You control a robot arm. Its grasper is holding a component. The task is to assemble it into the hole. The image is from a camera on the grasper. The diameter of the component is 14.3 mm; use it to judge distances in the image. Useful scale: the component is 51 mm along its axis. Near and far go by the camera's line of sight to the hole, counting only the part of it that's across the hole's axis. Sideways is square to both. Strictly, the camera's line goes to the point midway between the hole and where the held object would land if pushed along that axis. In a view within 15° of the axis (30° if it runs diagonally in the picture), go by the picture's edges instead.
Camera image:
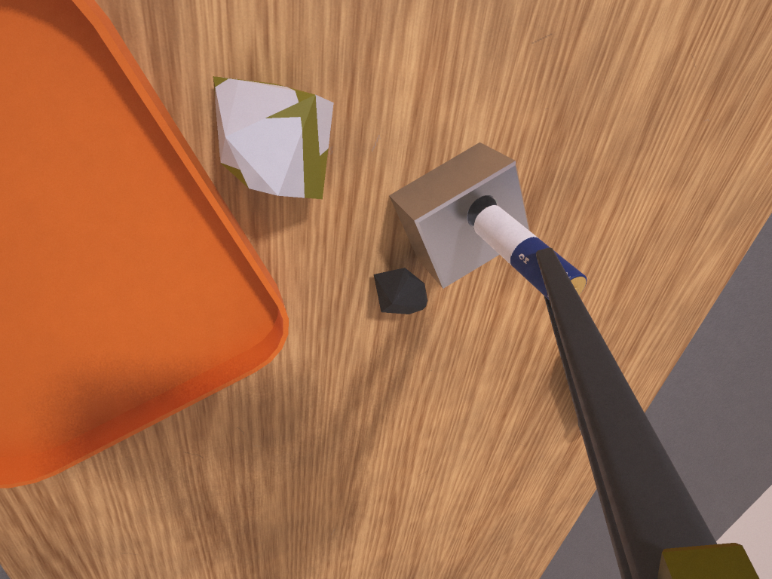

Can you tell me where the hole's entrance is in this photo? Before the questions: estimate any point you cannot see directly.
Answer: [483, 212]

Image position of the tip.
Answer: [487, 219]

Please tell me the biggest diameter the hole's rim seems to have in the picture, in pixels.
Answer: 35 px

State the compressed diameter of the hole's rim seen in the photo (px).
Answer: 25 px

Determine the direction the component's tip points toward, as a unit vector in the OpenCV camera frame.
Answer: [-0.43, -0.61, 0.67]

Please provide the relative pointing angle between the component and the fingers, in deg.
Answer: 26.1°

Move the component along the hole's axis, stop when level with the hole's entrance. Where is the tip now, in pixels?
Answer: [477, 212]

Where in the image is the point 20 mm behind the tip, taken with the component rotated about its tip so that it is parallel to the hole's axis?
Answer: [515, 240]

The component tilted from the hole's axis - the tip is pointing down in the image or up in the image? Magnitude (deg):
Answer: Up, 2.7°

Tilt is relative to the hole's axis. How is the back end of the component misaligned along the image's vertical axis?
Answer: Tilted down

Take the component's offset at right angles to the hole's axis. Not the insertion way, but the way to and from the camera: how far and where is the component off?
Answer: 2.5 mm too close to the camera

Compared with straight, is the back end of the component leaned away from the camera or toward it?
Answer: Away from the camera

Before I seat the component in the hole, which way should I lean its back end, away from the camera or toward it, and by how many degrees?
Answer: Toward the camera, by 7.7 degrees.
